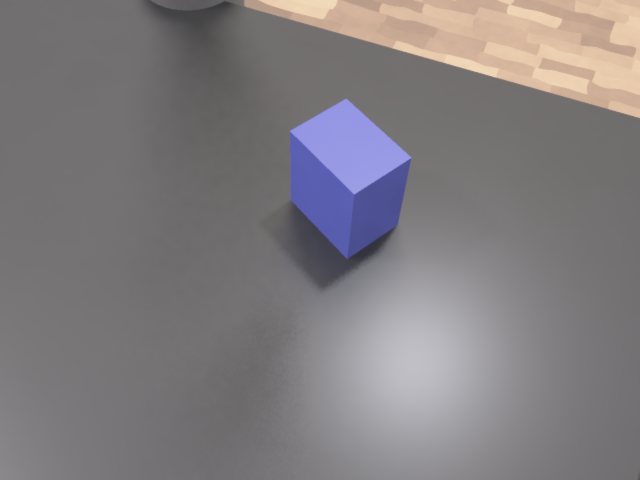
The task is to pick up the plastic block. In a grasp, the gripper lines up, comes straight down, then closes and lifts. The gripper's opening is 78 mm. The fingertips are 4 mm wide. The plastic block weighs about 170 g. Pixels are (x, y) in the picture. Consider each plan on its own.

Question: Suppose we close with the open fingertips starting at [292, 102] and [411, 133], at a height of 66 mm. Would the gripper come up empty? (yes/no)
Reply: yes

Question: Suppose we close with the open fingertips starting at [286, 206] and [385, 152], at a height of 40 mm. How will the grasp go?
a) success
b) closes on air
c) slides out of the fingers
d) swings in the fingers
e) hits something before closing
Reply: a

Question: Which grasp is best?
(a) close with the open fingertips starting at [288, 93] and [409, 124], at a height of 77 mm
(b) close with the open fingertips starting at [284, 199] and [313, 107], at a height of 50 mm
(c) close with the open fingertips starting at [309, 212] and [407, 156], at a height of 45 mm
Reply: (c)
